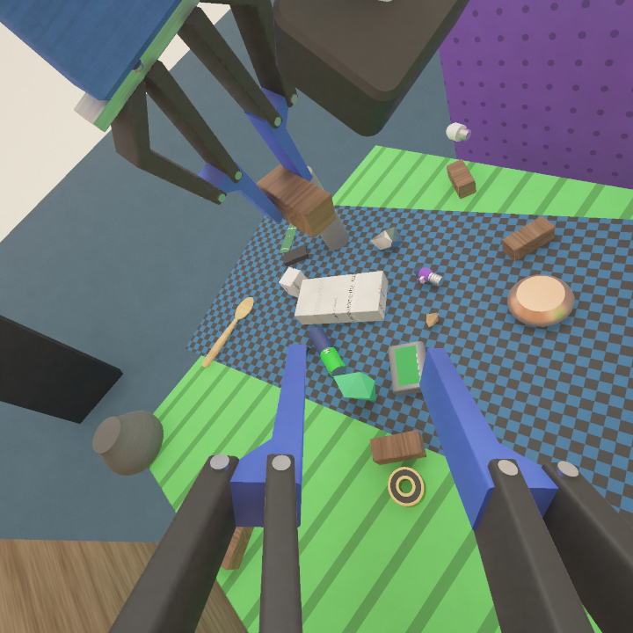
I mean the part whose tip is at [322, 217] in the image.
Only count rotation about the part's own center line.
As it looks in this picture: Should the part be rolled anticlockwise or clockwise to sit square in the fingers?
Anticlockwise
